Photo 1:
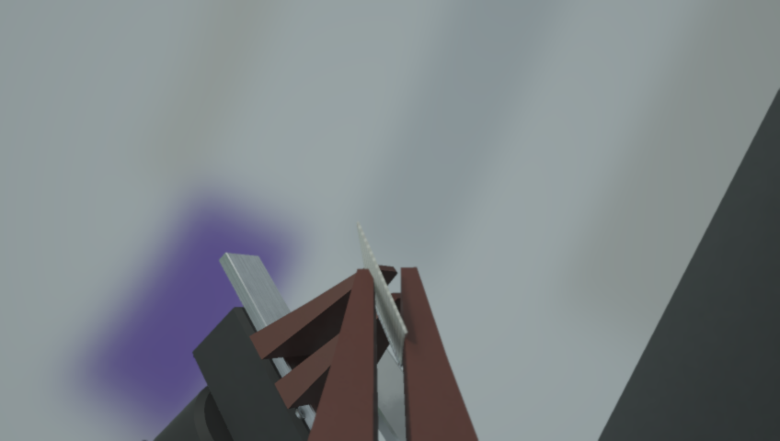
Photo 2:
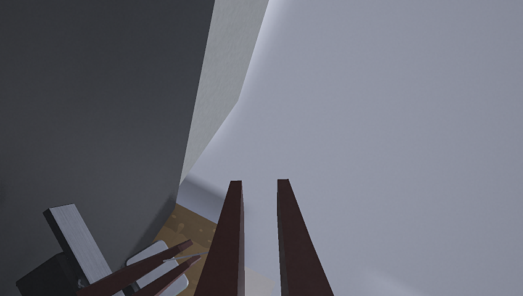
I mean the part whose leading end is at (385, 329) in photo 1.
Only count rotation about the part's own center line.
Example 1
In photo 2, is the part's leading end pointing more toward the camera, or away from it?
toward
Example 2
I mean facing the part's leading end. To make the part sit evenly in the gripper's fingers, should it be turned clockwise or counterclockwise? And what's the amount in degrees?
22 deg counterclockwise
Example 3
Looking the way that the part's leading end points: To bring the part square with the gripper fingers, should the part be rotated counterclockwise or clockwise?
clockwise
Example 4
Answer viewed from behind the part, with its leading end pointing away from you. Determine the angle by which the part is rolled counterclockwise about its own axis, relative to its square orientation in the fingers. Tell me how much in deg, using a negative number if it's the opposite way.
22
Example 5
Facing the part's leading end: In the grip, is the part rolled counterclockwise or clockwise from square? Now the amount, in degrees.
22 deg clockwise
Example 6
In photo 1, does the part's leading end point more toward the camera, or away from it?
away
